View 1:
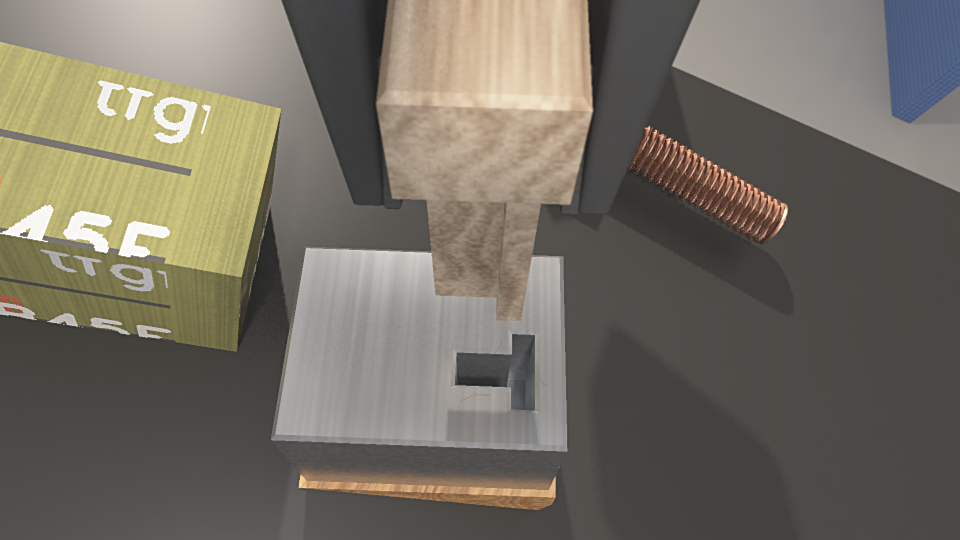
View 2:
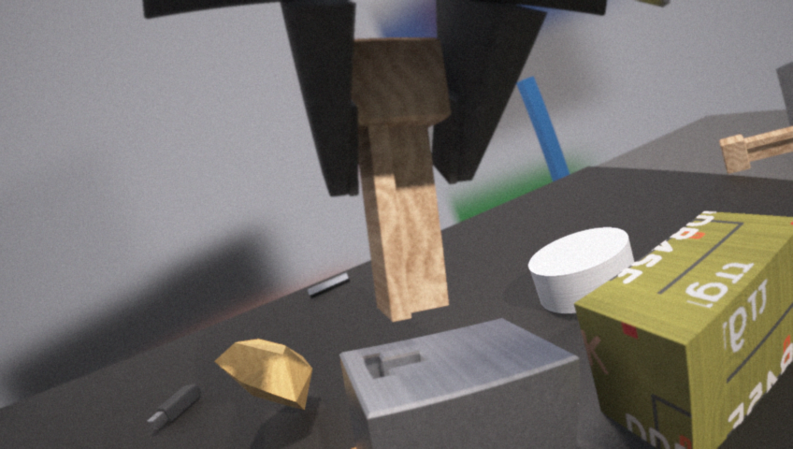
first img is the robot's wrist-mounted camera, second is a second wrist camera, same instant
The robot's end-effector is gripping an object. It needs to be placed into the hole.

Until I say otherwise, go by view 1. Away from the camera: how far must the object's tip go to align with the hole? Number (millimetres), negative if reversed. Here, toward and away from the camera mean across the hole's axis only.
-11

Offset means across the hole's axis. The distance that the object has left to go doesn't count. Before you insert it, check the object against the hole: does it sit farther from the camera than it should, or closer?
Farther

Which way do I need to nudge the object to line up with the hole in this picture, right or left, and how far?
Right, 4 mm

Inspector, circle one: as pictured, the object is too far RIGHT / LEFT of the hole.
Left

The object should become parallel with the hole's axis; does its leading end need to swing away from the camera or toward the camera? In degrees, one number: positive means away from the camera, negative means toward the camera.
-1

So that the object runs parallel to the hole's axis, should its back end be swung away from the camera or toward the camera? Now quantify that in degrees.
Away, 1 degree

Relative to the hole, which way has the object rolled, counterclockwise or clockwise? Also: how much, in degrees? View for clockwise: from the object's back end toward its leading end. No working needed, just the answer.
0 degrees

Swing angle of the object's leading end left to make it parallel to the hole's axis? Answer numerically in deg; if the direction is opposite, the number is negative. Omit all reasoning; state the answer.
0

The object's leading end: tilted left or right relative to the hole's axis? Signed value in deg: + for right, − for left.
0
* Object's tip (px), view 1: (478, 280)
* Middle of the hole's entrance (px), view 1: (495, 368)
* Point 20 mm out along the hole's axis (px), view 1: (499, 330)
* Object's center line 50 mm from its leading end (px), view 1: (484, 113)
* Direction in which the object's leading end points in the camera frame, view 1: [-0.02, 0.44, 0.90]
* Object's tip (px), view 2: (414, 308)
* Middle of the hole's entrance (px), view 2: (396, 361)
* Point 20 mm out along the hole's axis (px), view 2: (387, 294)
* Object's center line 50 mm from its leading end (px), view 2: (390, 112)
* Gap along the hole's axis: 18 mm
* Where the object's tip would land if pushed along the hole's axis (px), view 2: (421, 371)
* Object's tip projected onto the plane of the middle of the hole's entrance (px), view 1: (477, 319)

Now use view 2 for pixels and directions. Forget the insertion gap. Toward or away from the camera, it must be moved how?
Away from the camera

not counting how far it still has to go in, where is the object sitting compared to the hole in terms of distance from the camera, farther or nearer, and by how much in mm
nearer, 10 mm
